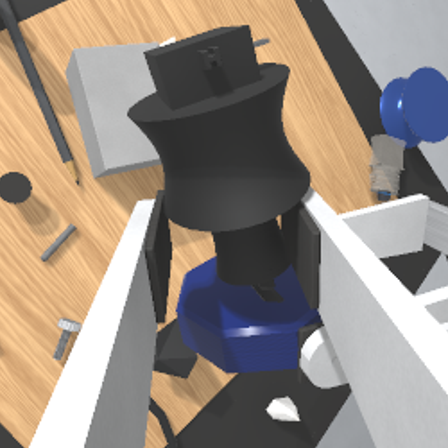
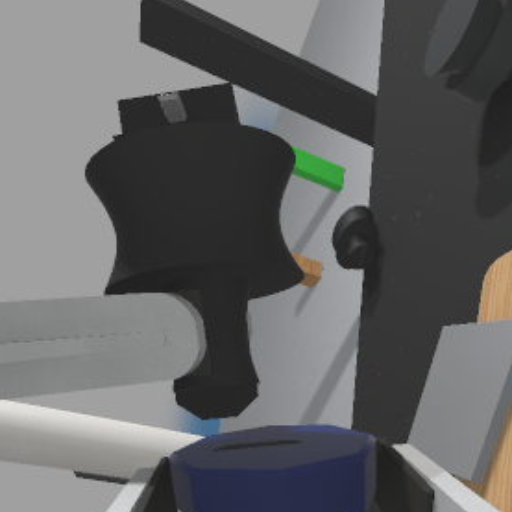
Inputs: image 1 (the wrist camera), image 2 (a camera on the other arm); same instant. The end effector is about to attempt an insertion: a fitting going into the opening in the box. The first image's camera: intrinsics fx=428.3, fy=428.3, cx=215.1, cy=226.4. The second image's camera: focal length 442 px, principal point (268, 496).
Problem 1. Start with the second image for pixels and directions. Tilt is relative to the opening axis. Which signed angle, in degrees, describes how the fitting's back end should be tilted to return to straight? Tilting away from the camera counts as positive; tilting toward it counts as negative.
-7.7°

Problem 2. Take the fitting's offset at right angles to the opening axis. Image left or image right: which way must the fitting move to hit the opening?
Image right

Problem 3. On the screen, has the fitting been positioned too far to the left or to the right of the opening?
It has been positioned too far to the left.

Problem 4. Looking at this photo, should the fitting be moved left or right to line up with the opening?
It should be moved right.

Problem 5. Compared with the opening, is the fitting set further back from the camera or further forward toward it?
Further back

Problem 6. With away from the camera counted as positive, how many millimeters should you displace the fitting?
-4 mm
